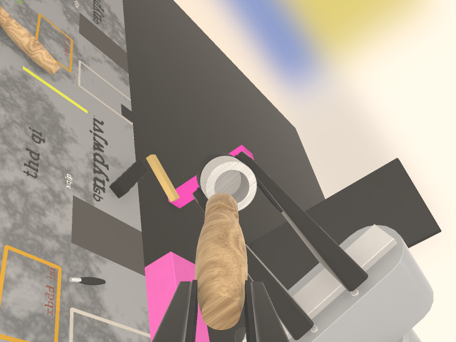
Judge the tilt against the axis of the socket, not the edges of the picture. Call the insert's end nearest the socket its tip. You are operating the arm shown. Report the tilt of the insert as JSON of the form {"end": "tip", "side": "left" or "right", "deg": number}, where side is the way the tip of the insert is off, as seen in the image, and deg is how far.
{"end": "tip", "side": "right", "deg": 13}
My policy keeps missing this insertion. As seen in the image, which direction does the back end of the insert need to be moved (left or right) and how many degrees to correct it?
Right, 13 degrees
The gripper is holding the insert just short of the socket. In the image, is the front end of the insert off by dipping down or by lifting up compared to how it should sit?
up
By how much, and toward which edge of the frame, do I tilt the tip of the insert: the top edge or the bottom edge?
5° toward the bottom edge
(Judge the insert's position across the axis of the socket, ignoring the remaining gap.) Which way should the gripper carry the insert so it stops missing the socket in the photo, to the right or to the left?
It should carry it to the right.
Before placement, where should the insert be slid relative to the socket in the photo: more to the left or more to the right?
It should be slid more to the right.
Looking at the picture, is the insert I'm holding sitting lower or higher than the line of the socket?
lower
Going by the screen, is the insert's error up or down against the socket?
The error is down on the screen.
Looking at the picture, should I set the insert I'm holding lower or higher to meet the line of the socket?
higher
